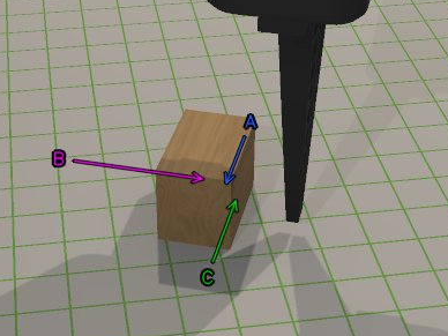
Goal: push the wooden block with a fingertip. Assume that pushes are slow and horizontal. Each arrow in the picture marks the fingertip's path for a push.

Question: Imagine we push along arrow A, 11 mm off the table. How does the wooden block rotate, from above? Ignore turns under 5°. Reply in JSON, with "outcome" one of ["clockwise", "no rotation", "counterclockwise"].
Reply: {"outcome": "clockwise"}
